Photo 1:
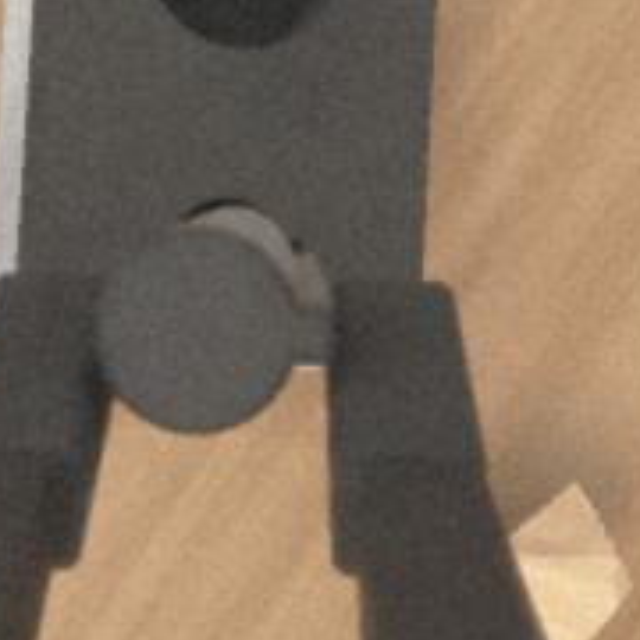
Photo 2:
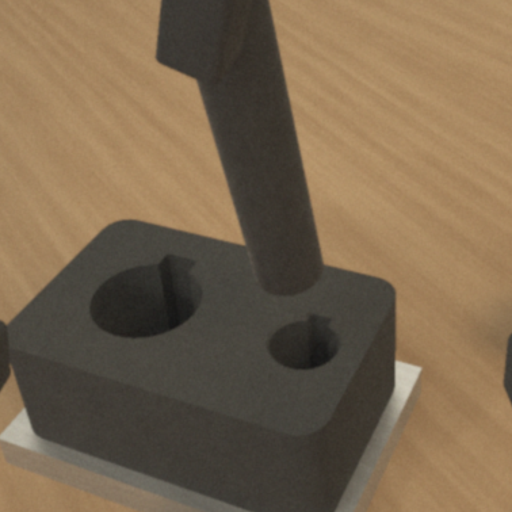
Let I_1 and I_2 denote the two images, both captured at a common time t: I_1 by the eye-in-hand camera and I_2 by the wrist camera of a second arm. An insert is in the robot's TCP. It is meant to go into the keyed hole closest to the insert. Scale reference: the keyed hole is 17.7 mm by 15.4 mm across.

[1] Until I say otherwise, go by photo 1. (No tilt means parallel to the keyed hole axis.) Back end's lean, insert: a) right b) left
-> b
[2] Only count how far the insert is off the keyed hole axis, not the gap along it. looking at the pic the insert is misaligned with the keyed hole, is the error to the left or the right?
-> to the left
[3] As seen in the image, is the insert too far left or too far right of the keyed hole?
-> Too far left
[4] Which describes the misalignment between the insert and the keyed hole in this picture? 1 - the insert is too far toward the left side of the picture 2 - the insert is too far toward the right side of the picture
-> 1
